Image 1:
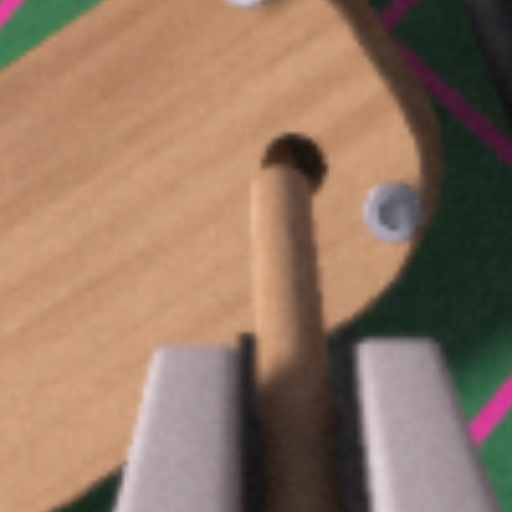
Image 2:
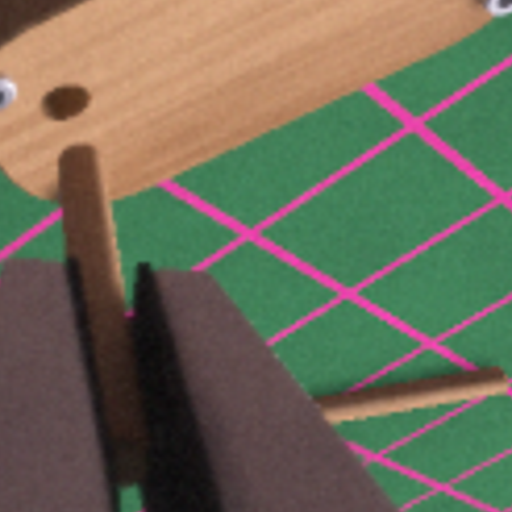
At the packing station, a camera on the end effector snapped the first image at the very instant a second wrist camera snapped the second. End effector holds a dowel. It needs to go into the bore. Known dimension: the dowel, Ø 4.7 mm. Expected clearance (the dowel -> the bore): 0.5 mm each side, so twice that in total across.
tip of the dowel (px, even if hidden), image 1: (280, 190)
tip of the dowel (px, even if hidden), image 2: (80, 161)
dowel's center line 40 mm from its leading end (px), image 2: (115, 444)
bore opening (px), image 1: (293, 167)
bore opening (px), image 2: (65, 102)
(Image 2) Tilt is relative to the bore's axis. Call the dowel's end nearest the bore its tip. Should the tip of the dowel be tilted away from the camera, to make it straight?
No
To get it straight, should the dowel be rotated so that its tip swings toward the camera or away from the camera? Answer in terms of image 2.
Toward the camera
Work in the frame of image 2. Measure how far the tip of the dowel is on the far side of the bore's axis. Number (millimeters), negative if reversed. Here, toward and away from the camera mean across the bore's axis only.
-0.5
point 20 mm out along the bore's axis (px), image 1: (242, 214)
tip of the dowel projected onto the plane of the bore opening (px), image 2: (61, 100)
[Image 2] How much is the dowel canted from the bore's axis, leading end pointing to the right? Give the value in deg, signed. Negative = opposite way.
5
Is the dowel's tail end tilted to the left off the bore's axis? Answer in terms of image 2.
yes
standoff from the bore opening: 8.4 mm
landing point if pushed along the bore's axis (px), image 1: (299, 172)
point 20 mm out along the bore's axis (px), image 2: (113, 257)
